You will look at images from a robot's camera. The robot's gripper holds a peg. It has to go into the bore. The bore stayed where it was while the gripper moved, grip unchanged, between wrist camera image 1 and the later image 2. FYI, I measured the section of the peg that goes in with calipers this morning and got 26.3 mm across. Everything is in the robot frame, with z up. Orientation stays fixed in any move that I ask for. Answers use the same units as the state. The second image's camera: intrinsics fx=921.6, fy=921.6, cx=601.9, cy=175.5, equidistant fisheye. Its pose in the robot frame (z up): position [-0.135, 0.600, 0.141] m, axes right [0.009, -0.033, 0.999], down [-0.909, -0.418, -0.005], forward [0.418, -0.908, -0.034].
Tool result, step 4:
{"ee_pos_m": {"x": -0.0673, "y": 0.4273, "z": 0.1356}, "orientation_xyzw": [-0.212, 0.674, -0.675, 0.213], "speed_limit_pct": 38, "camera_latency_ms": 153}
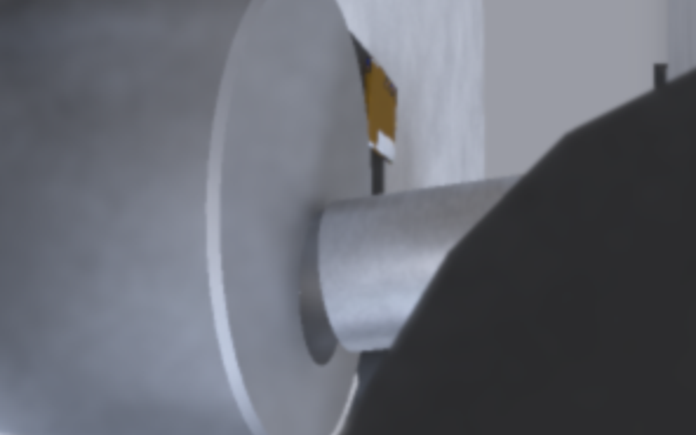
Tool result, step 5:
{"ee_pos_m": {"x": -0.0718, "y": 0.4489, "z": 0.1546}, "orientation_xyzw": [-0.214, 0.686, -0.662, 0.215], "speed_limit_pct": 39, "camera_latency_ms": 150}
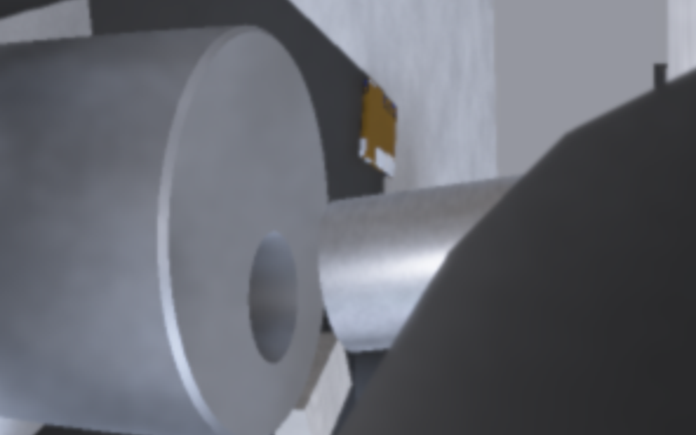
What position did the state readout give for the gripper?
{"x": -0.0718, "y": 0.4489, "z": 0.1546}
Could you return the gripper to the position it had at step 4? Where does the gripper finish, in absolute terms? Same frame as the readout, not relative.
{"x": -0.0673, "y": 0.4273, "z": 0.1356}
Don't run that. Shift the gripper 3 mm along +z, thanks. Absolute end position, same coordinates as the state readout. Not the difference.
{"x": -0.0718, "y": 0.4489, "z": 0.1576}
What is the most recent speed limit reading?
39%
